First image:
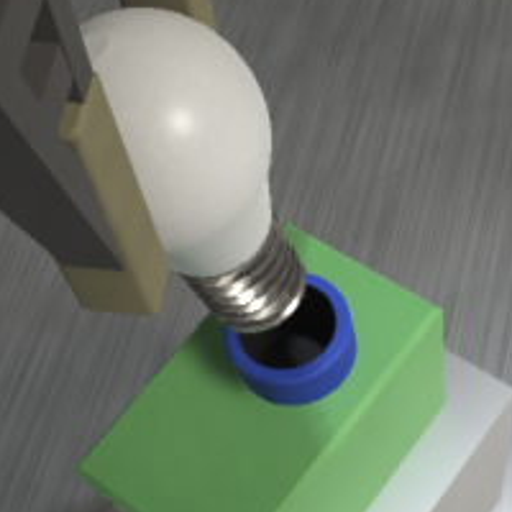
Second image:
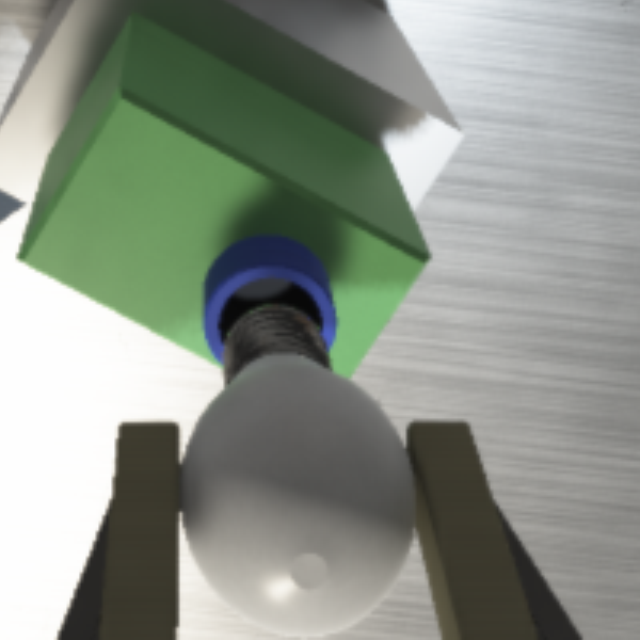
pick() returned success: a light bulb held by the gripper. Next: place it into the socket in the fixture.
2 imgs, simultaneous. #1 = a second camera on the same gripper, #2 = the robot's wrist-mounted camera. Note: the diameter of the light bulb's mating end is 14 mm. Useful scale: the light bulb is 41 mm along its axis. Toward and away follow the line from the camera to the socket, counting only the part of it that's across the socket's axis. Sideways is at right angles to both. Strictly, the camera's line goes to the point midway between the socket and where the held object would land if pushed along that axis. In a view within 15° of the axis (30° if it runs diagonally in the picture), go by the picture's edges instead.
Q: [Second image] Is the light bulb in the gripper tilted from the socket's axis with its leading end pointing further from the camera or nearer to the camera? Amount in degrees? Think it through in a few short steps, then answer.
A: If it were straight, the light bulb would be seen about 35° from end-on
It's seen about 26° from end-on
Its tail end leans 35 - 26 = 9° nearer to the camera, so its leading end points further from the camera
Answer: further, 9°

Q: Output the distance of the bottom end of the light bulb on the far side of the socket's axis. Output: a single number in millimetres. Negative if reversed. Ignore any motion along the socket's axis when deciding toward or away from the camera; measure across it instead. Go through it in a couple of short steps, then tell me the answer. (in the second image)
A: The second image: leading end at x=274, y=355, socket at x=270, y=325
The first image: leading end at x=258, y=289, socket at x=286, y=324
Let g be the gap along the axis, d the offset away from the second image's camera, and s the offset to the right in the second image
s ≈ 0.1 mm
In the second image it looks 3.6 mm out along the axis: 0.55 g + 0.83 d = 3.6
In the first image it looks 5.6 mm out along the axis: 0.53 g - 0.27 d + 0.81 s = 5.6
Solving: g = 9.4 mm, d = -1.9 mm
Answer: -1.9

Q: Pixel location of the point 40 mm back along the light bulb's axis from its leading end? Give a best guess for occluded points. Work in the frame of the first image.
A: x=97, y=55

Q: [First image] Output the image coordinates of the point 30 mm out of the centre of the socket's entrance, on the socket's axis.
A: x=236, y=188

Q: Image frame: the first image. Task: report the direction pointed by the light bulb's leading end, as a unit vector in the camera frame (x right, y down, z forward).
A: [0.26, 0.38, 0.89]

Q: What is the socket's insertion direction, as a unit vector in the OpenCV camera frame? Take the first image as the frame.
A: [0.11, 0.38, 0.92]

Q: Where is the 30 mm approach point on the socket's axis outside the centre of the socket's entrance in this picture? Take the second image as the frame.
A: x=290, y=488

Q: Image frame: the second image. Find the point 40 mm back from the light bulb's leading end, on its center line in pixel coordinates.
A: x=307, y=563

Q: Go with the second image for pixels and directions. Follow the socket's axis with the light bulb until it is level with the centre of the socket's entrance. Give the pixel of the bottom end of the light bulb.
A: x=269, y=312

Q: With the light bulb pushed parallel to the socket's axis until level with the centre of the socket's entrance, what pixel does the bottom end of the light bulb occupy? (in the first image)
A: x=273, y=325

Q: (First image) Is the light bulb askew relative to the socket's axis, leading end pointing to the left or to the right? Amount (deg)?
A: right, 8°

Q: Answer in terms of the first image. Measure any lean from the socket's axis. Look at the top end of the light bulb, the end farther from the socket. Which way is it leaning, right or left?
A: Left
